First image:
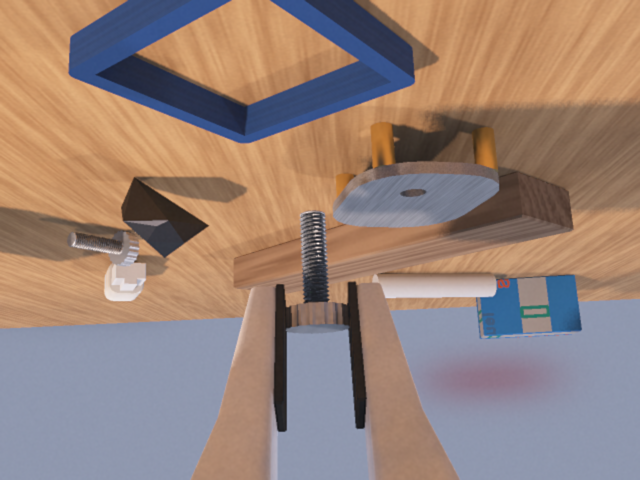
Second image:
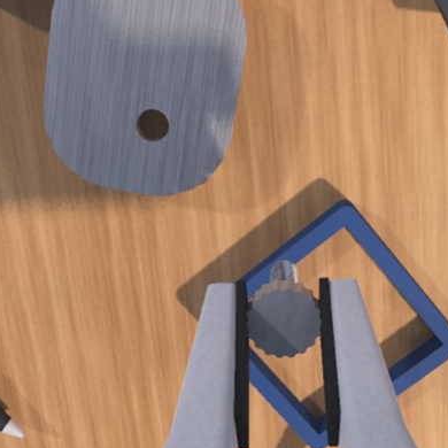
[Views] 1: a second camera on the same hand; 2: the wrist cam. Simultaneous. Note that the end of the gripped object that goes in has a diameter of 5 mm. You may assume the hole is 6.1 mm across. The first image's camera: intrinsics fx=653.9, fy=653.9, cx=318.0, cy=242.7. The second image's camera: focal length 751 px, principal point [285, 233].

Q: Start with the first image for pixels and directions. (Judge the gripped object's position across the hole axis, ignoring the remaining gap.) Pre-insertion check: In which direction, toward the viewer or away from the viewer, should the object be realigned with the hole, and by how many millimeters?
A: Away from the viewer, 28.0 mm
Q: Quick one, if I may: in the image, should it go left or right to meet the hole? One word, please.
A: right
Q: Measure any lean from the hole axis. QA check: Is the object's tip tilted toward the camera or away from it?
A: The tip is tilted 2° away from the camera.
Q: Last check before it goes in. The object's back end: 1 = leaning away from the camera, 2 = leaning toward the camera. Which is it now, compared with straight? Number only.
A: 2
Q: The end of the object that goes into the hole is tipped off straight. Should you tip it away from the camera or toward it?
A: toward
